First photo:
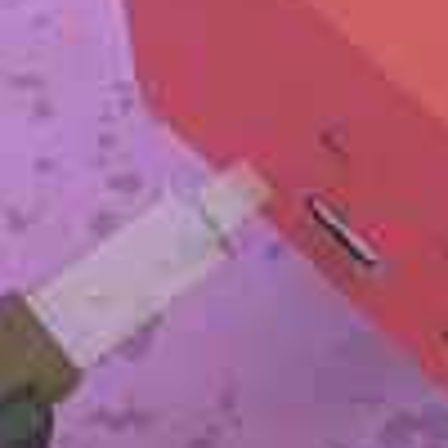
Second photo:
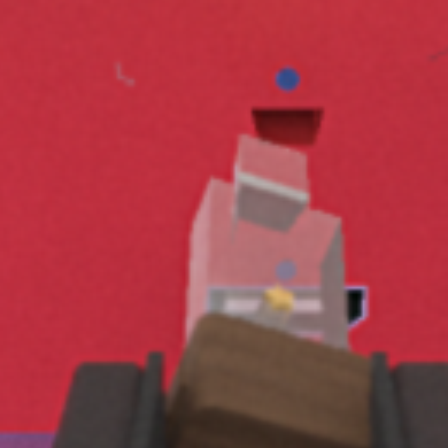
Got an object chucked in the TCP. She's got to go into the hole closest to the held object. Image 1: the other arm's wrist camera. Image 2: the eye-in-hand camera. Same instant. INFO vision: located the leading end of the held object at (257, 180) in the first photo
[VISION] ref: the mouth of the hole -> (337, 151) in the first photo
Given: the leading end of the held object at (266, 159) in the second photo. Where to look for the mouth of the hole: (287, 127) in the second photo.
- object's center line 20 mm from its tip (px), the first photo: (121, 281)
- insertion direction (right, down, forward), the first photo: [0.71, -0.54, 0.45]
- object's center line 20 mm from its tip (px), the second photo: (266, 300)
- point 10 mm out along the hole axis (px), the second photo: (288, 187)
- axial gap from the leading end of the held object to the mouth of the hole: 10.8 mm
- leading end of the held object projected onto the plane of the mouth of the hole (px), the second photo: (266, 95)
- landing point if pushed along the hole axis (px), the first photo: (327, 128)

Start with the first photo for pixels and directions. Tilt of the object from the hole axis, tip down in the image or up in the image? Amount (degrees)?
0 deg

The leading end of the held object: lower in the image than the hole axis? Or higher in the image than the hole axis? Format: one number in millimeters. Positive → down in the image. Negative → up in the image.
-3.0

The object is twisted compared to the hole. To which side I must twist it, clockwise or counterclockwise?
Counterclockwise

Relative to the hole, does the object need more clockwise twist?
No.

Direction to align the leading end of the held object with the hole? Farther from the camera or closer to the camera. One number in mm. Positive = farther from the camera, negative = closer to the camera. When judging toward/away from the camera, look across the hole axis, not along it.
1.9
